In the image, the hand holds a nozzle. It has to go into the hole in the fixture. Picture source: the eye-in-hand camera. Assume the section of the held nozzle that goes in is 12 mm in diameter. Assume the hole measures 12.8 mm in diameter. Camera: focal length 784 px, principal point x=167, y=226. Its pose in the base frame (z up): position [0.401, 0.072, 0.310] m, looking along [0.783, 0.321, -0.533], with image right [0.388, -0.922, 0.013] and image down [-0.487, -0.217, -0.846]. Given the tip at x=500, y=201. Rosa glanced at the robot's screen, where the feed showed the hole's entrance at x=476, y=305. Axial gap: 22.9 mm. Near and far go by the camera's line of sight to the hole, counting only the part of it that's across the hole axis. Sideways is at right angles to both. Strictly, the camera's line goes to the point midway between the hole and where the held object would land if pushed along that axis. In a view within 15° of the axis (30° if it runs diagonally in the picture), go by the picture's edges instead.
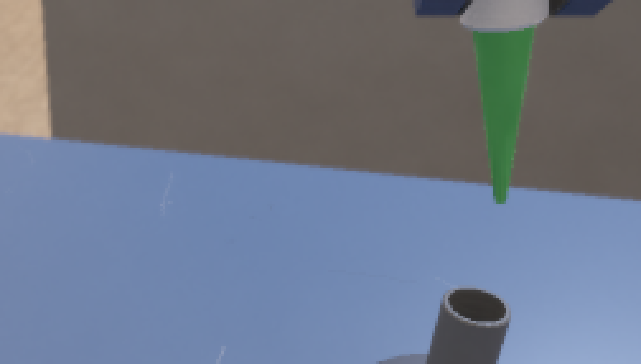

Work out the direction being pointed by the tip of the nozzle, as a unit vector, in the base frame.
[-0.01, -0.21, -0.98]
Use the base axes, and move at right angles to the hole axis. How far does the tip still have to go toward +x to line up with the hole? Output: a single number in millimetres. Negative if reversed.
-8.5
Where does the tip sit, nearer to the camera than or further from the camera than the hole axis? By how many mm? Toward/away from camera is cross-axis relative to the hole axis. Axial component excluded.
Further, 8.4 mm
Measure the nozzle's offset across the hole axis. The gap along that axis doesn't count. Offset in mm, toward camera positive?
-8.4 mm
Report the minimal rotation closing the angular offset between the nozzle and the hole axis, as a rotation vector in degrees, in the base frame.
[12, -1, 0]
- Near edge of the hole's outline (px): x=472, y=320
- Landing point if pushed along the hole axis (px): x=477, y=284
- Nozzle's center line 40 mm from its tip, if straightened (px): x=549, y=26
